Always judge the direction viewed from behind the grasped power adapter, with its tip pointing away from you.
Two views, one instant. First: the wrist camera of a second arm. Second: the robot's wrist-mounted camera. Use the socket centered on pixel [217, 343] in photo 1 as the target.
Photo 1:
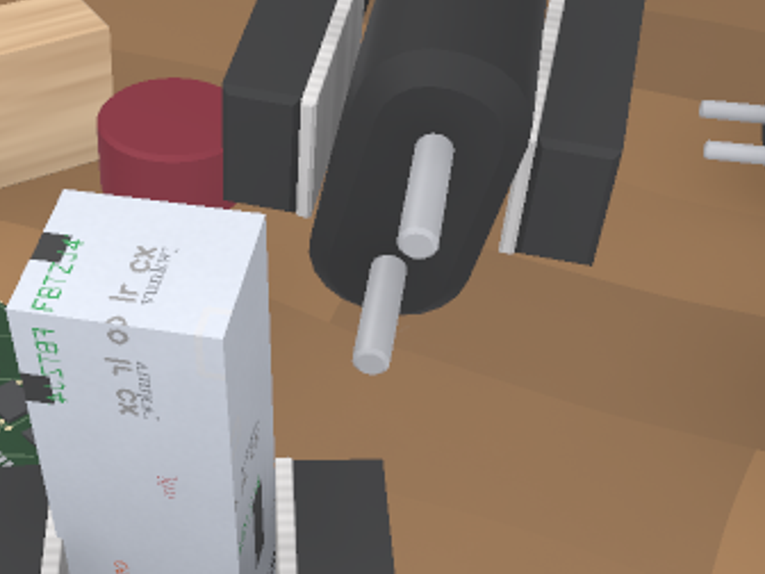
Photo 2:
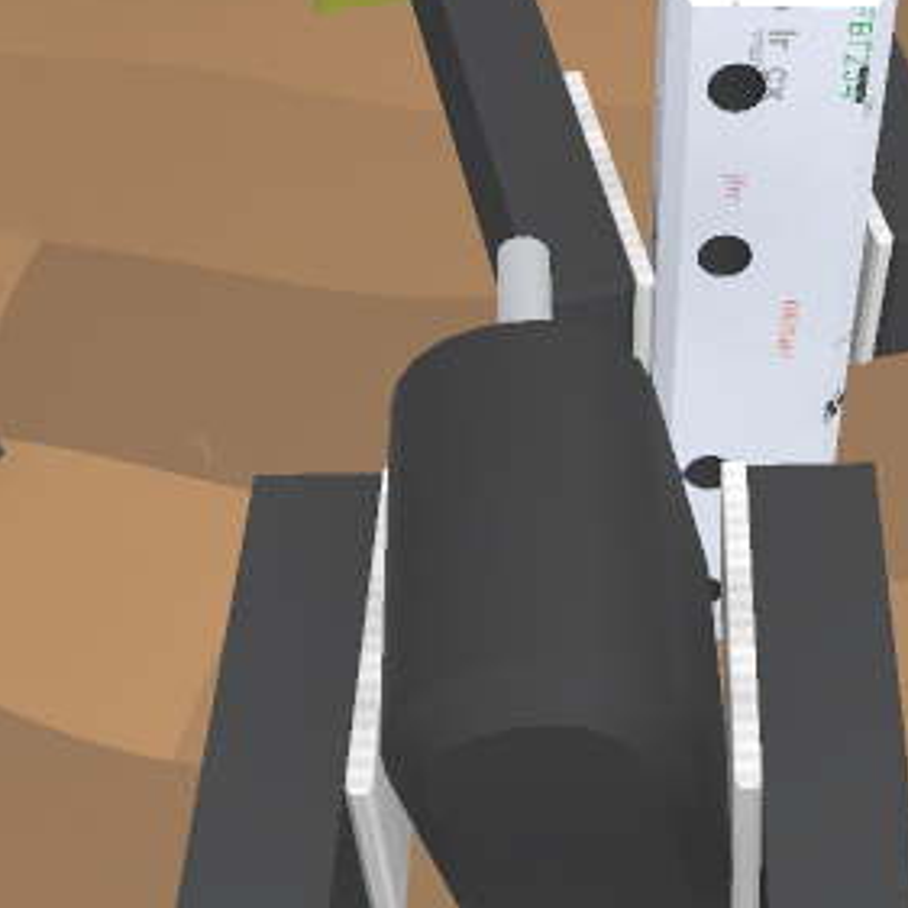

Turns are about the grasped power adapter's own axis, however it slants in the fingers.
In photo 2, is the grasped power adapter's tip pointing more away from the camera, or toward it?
Away

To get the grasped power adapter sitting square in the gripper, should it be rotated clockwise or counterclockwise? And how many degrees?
Clockwise, 11 deg

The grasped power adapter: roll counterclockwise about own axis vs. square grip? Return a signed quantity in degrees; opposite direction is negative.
11
